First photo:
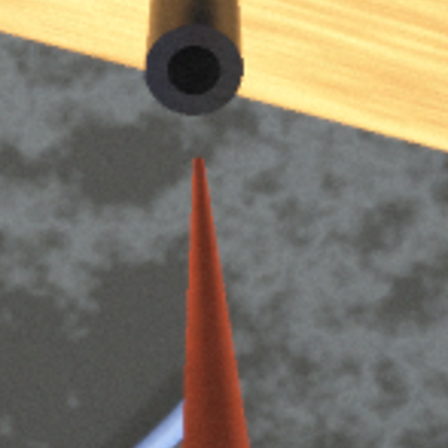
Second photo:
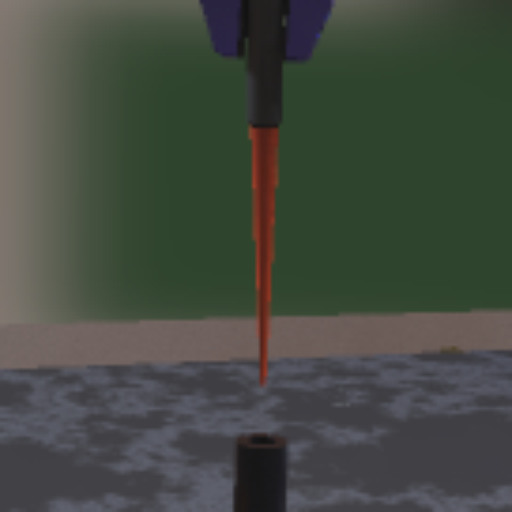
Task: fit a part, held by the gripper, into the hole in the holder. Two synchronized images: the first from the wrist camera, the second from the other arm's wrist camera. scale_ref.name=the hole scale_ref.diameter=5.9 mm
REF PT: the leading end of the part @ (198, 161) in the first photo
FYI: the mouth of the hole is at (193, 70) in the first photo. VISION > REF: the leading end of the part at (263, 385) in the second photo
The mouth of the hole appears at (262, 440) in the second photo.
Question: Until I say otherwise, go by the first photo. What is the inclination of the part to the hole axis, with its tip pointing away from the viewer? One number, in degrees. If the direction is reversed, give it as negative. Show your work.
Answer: If it were straight, the part would be seen about 30° from end-on
It's seen about 25° from end-on
Its back end leans 30 - 25 = 5° toward the viewer, so its tip points away from the viewer
=> 5
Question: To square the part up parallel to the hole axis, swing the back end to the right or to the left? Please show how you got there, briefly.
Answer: Tip at (198, 161)
30 mm back along its center line: (208, 323)
If it were straight, that would be at (197, 350)
The difference has a component of 10.3 px to the right
At about 12.01 px/mm, that's 10.3 / 12.01 = 0.9 mm
Its back end leans asin(0.9 / 30) = 2° that way, so its tip points to the left
=> left
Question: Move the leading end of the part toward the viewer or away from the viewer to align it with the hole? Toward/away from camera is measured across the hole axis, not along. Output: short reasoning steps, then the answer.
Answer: The first photo: tip at (198, 161), hole at (193, 70)
The second photo: tip at (263, 385), hole at (262, 440)
Let g be the gap along the axis, d the offset away from the first photo's camera, and s the offset to the right in the first photo
s ≈ 0.6 mm
In the first photo it looks 9.2 mm out along the axis: 0.45 g + 0.89 d = 9.2
In the second photo it looks 11.5 mm out along the axis: 0.96 g + 0.28 d + 0.02 s = 11.5
Solving: g = 10.5 mm, d = 5.0 mm
=> toward
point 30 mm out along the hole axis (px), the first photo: (191, 226)
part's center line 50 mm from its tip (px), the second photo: (264, 147)
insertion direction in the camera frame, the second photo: [-0.05, 0.98, 0.21]
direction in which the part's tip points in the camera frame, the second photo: [-0.02, 0.96, 0.29]
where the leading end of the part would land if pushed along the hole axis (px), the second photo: (261, 434)
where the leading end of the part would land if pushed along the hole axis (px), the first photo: (198, 112)
